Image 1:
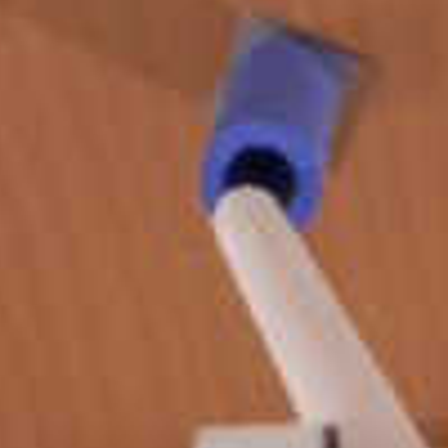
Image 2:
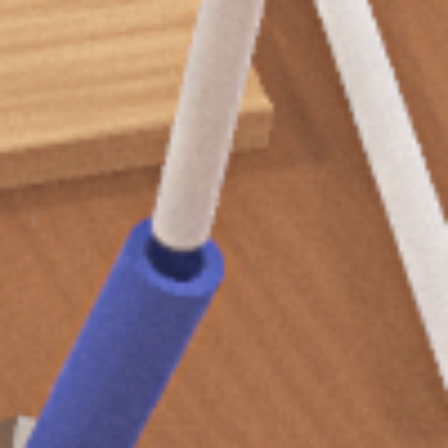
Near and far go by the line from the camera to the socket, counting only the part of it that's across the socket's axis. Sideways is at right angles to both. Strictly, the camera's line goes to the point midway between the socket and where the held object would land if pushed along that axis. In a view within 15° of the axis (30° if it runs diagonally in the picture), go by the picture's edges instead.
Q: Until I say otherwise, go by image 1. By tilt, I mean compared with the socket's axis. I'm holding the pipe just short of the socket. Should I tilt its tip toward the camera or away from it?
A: Toward the camera.
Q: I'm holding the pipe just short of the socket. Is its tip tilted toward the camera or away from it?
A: Away from the camera.
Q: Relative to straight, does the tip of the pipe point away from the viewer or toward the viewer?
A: away
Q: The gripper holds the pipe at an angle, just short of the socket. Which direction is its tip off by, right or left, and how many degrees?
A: Left, 11 degrees
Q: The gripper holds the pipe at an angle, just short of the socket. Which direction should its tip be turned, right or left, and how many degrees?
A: Right, 11 degrees
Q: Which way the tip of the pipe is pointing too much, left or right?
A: It points too much to the left.
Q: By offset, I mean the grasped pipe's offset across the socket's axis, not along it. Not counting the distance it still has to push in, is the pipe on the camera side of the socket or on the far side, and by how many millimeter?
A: On the far side, 4 mm.
